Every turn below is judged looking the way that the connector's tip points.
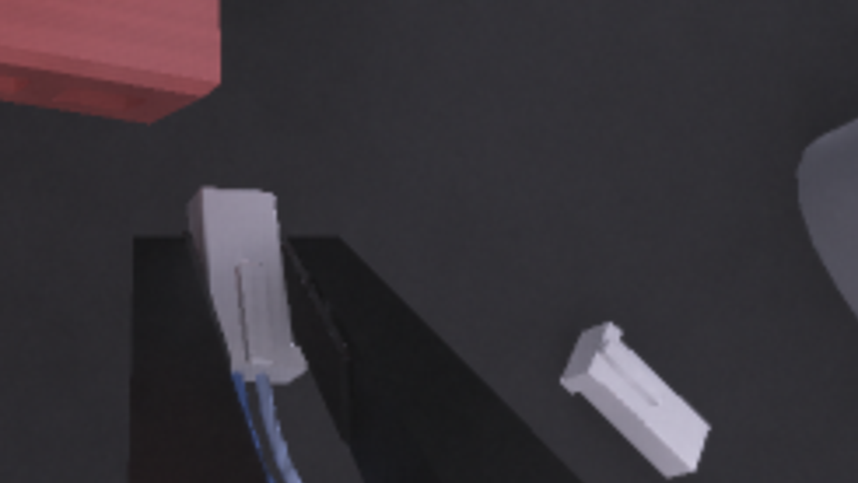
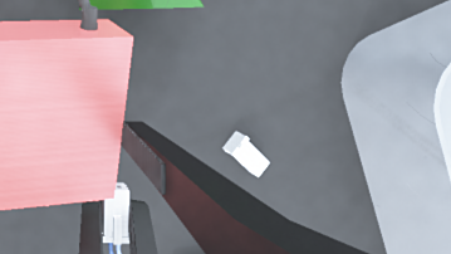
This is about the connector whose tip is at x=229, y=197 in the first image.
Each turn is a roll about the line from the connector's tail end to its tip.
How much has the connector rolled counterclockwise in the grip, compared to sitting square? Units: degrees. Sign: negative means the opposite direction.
-12
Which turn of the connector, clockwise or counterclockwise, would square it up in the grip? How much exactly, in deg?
Counterclockwise, 12 deg
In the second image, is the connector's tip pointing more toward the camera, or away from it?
Toward
